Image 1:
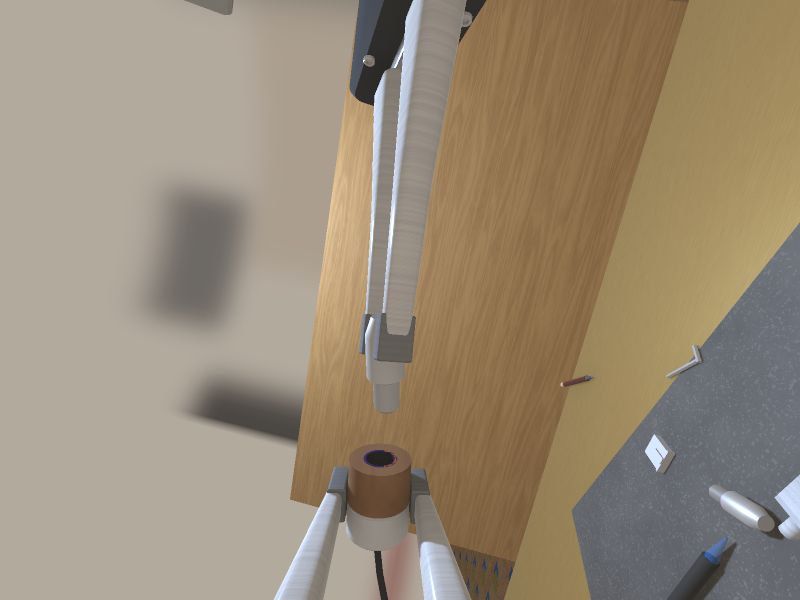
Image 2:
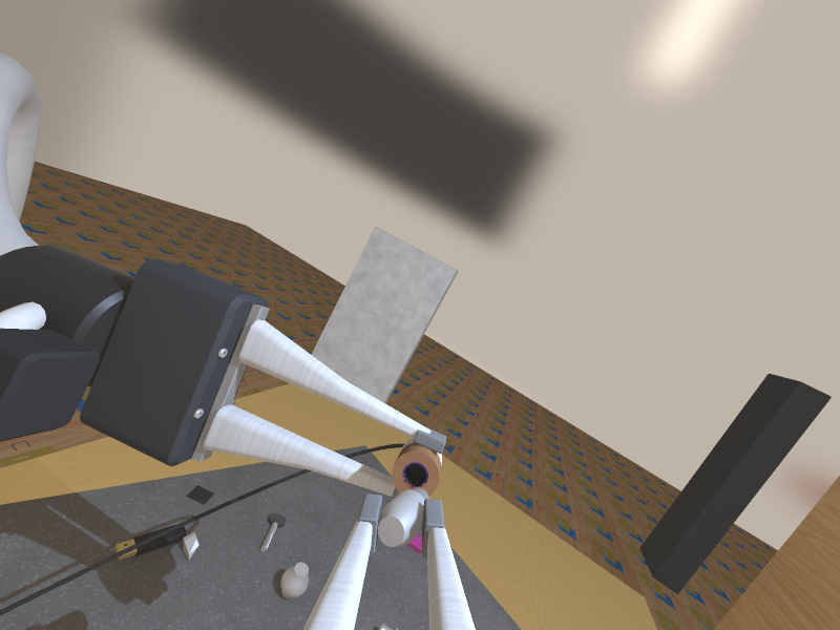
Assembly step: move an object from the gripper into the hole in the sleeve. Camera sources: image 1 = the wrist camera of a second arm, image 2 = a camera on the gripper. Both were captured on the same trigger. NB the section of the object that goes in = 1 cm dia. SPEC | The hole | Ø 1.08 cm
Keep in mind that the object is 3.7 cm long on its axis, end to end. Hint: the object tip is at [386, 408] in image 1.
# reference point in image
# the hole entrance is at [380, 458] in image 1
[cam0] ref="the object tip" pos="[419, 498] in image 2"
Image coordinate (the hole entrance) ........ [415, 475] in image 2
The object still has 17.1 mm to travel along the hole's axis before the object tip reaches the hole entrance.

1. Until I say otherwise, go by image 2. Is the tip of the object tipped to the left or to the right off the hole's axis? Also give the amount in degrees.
Right, 10°
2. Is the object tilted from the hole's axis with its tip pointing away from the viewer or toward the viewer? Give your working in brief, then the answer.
Tip at [419, 498]
30 mm back along its center line: [397, 523]
If it were straight, that would be at [409, 537]
The difference has a component of 7.5 px toward the viewer
At about 2.87 px/mm, that's 7.5 / 2.87 = 2.6 mm
Its back end leans asin(2.6 / 30) = 5° that way, so its tip points away from the viewer
So: Away
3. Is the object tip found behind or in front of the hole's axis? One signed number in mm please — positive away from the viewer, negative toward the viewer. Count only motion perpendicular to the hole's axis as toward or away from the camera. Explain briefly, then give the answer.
Image 2: tip at [419, 498], hole at [415, 475]
Image 1: tip at [386, 408], hole at [380, 458]
Let g be the gap along the axis, d the offset away from image 2's camera, and s the offset to the right in image 2
s ≈ 4.6 mm
In image 2 it looks 8.2 mm out along the axis: 0.37 g + 0.93 d - 0.03 s = 8.2
In image 1 it looks 17.4 mm out along the axis: 0.88 g + 0.04 d + 0.47 s = 17.4
Solving: g = 17.2 mm, d = 2.1 mm
So: +2.1
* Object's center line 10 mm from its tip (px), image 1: [386, 385]
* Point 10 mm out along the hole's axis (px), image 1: [381, 432]
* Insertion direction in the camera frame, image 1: [-0.05, 1.00, 0.05]
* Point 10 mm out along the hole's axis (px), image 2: [412, 483]
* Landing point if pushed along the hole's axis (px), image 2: [423, 482]
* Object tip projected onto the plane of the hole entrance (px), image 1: [385, 452]
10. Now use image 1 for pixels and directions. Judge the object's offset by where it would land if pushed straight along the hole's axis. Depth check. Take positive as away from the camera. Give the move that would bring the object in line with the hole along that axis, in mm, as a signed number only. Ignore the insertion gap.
-4.8
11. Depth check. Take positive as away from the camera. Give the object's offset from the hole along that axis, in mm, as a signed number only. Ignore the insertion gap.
+4.8
